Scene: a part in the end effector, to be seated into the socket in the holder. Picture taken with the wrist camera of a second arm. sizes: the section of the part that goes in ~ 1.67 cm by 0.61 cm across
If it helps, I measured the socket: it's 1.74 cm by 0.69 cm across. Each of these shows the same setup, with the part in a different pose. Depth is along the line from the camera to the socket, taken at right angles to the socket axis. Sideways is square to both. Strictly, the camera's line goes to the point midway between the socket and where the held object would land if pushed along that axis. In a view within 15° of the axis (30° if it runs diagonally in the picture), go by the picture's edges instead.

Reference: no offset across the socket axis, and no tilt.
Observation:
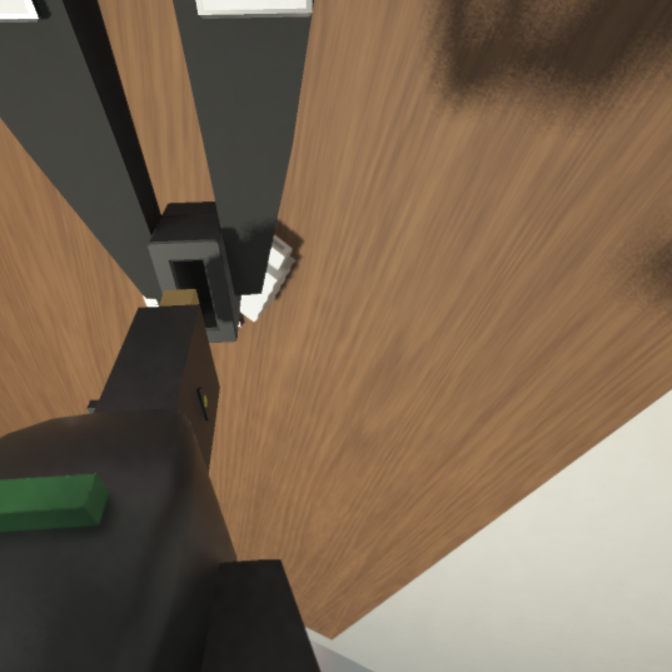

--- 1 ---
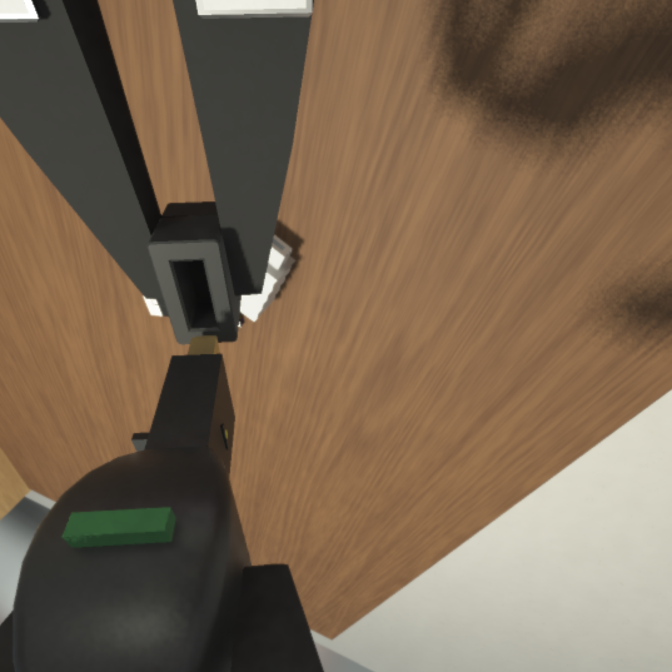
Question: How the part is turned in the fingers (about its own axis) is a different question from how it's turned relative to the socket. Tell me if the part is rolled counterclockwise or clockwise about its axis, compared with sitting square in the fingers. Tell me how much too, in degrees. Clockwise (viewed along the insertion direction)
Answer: Clockwise, 4°
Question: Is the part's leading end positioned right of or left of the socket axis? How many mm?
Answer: Right, 7 mm
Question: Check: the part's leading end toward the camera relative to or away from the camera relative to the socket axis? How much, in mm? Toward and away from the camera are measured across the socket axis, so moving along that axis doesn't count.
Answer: Away, 15 mm
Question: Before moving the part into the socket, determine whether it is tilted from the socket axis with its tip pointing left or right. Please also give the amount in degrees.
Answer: 0°
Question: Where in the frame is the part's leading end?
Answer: (212, 355)
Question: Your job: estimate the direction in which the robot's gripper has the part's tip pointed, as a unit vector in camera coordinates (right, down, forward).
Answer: [-0.07, -0.73, 0.68]

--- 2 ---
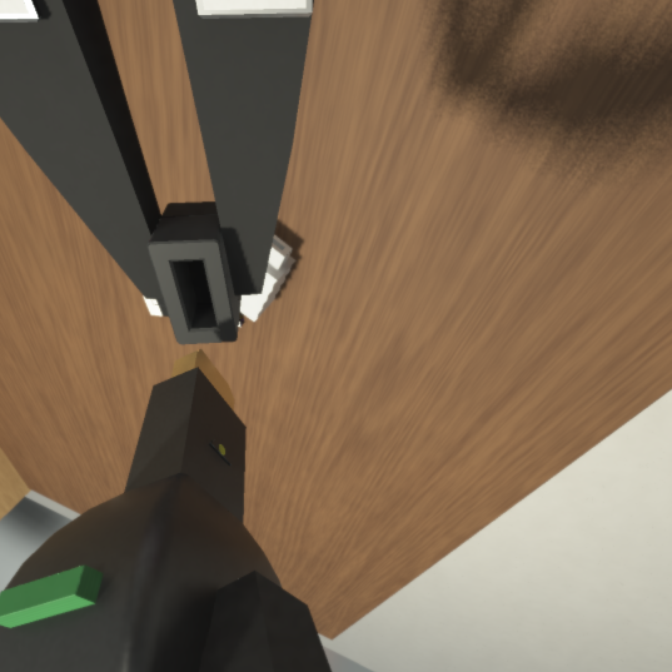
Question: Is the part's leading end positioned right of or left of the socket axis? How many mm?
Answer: Right, 6 mm
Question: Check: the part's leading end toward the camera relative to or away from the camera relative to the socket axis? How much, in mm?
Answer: Away, 14 mm
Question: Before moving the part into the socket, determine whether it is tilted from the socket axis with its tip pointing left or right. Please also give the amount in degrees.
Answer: Left, 1°
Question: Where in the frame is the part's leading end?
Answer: (207, 370)
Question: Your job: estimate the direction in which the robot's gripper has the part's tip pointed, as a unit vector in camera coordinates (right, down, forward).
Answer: [-0.10, -0.73, 0.68]

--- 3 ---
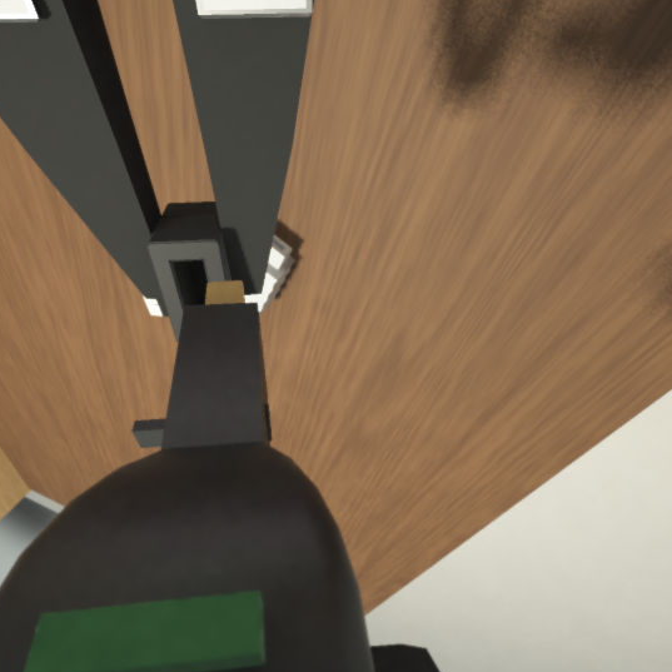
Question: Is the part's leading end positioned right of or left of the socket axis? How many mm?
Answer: Right, 8 mm
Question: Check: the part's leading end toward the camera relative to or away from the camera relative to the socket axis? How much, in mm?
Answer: Toward, 11 mm
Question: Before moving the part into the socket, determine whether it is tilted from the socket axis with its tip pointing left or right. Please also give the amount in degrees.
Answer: Left, 3°
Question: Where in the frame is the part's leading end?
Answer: (232, 310)
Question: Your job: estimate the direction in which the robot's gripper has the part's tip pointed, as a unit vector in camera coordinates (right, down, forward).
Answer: [-0.11, -0.77, 0.63]

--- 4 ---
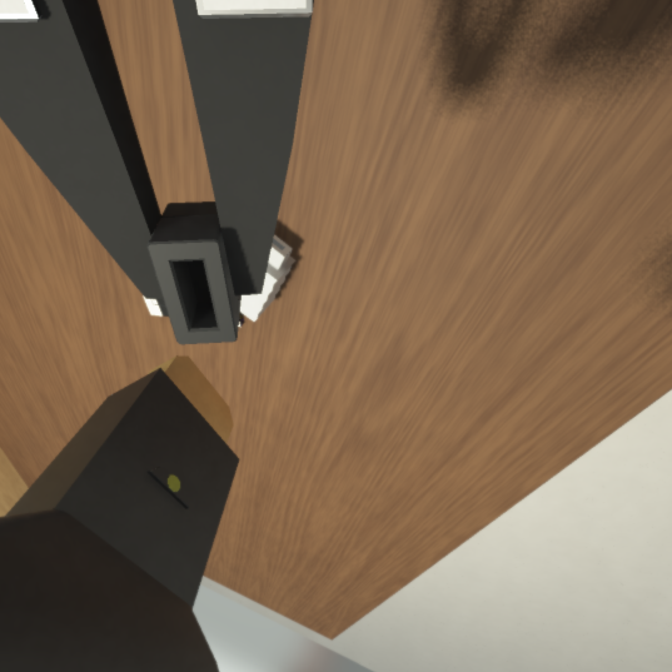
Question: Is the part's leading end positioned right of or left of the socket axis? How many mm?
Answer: Right, 5 mm
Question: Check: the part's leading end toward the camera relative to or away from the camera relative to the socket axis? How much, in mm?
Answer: Away, 1 mm
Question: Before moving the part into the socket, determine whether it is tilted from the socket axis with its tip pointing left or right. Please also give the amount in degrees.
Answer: Right, 11°
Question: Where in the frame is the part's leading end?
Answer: (200, 387)
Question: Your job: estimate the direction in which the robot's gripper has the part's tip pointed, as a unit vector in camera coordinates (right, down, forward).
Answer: [0.06, -0.62, 0.79]
